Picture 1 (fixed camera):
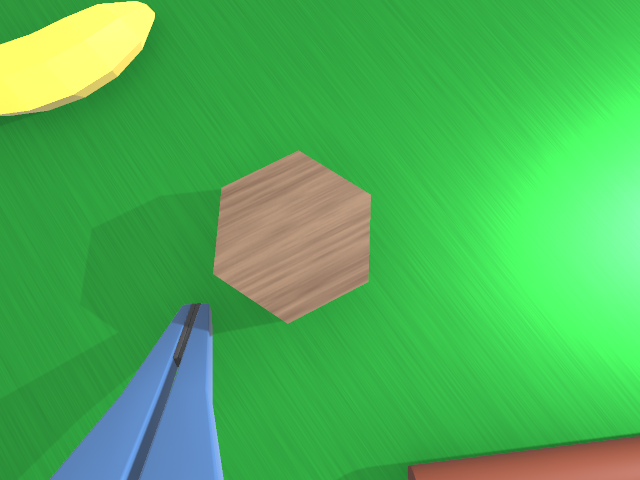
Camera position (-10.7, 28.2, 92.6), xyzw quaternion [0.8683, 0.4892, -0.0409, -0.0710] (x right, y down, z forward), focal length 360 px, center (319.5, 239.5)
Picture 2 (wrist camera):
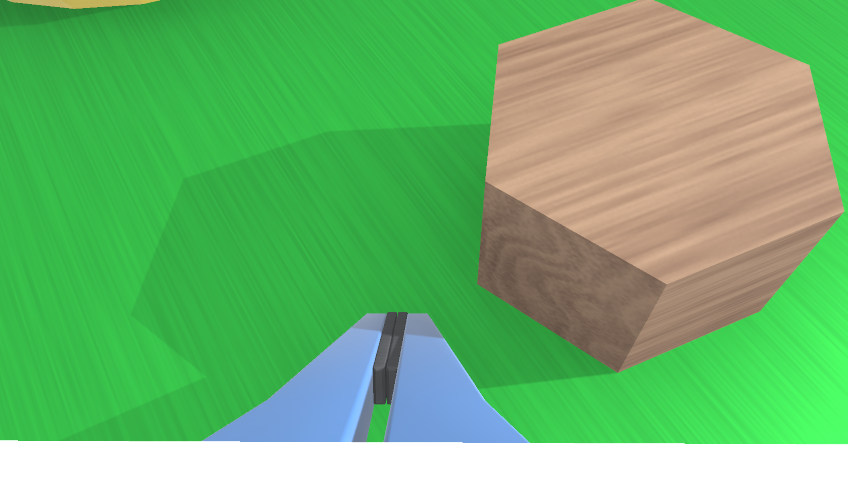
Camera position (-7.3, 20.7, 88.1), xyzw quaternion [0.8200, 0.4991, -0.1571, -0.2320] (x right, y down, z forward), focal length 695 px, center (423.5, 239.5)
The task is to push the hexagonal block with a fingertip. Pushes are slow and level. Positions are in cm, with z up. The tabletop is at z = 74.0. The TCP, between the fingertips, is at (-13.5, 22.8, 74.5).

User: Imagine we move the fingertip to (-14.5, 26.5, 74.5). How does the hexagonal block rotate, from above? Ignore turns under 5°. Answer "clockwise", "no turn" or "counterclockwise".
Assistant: clockwise
